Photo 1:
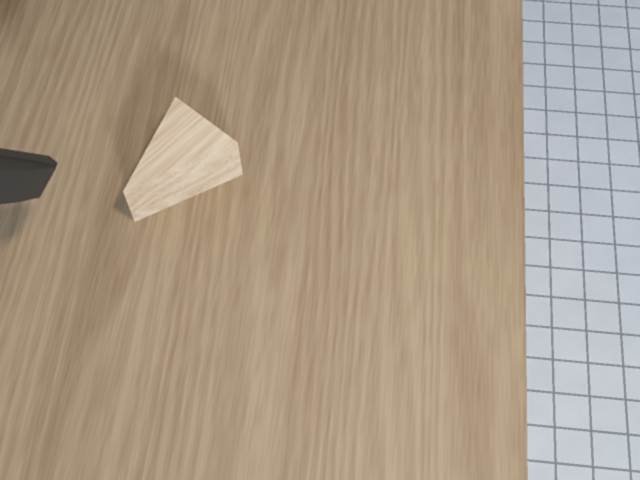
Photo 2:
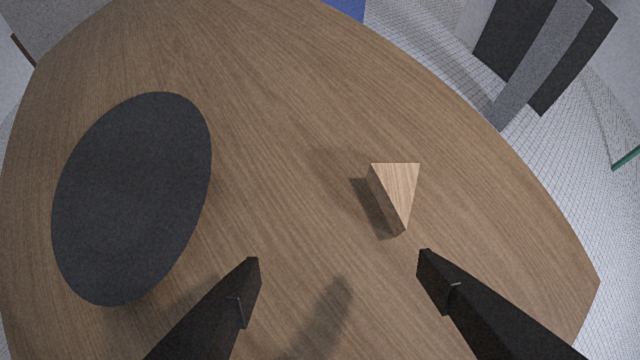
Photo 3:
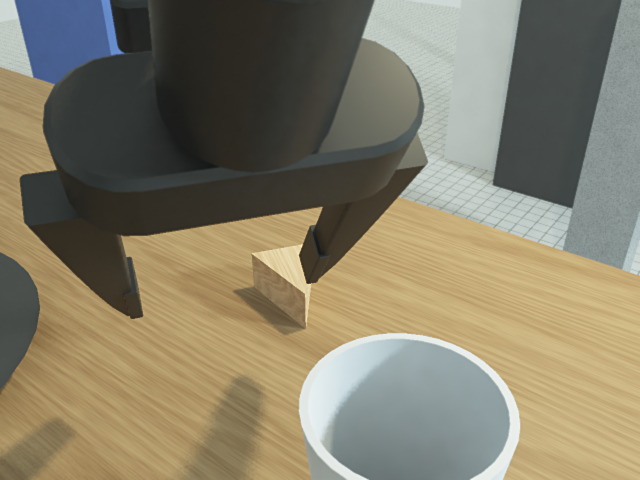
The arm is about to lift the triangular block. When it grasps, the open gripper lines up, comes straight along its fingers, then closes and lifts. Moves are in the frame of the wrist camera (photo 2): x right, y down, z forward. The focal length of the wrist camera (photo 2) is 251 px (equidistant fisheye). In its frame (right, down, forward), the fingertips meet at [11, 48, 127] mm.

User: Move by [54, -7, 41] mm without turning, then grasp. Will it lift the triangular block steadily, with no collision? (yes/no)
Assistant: no

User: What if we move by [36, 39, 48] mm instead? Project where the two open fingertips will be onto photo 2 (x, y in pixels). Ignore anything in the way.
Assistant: [325, 297] and [432, 286]

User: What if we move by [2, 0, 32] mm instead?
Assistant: [274, 254] and [402, 248]

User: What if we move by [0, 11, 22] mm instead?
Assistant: [269, 275] and [403, 268]

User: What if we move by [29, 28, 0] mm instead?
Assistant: [314, 317] and [454, 300]

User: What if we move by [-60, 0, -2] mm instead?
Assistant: [165, 262] and [309, 269]

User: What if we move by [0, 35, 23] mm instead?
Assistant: [271, 306] and [400, 300]

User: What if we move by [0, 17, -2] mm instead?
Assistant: [261, 300] and [415, 292]

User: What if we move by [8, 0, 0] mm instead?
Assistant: [274, 271] and [429, 262]
